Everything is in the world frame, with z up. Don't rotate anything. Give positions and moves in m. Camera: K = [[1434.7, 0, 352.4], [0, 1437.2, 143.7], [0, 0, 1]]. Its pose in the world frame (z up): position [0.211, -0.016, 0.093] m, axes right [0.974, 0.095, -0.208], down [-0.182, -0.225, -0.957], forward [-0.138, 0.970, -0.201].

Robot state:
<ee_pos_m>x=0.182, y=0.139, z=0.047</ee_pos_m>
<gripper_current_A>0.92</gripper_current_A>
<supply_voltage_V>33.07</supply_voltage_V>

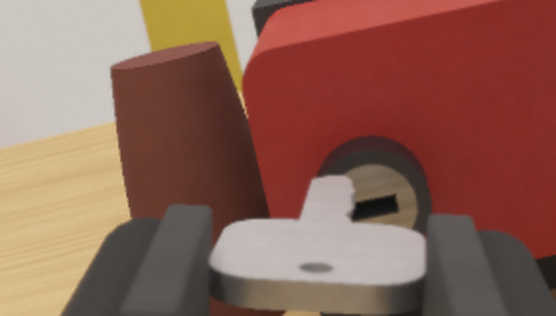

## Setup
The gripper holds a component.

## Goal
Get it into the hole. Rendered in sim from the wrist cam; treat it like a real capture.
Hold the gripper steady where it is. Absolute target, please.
x=0.182, y=0.139, z=0.047
